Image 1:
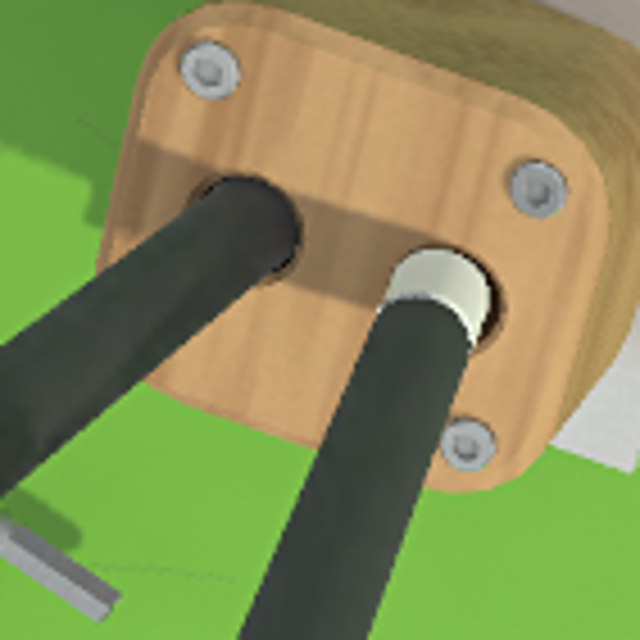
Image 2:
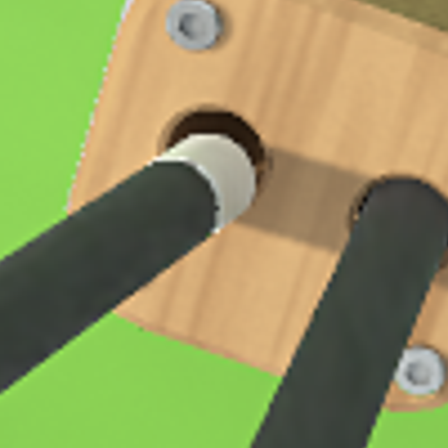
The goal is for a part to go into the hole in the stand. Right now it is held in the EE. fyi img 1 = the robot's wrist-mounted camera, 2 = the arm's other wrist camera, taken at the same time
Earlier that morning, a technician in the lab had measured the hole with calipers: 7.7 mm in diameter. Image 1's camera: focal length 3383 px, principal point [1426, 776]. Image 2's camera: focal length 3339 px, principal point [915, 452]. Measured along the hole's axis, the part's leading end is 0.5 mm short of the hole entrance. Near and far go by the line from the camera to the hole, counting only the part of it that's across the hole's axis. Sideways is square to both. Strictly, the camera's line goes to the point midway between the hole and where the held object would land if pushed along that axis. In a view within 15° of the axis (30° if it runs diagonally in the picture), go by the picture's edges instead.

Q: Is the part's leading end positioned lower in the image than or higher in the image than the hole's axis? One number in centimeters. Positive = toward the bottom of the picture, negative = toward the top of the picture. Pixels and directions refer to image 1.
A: -0.12

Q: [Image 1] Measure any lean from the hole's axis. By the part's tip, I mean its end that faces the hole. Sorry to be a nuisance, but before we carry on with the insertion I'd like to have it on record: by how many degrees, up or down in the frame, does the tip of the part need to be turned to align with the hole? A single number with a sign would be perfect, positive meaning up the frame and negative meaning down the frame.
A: -6.7°

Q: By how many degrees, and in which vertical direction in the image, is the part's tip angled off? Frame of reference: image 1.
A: 6.7° up
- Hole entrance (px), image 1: [447, 301]
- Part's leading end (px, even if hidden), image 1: [442, 288]
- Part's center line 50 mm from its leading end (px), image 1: [316, 604]
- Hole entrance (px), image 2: [214, 158]
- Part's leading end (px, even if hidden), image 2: [215, 175]
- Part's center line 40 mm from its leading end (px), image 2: [19, 312]
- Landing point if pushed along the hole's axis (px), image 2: [216, 173]
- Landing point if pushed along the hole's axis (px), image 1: [444, 286]

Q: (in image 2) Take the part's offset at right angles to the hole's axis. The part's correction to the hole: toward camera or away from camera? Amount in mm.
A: Toward camera, 0.9 mm.

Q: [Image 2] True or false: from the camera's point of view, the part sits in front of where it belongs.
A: False
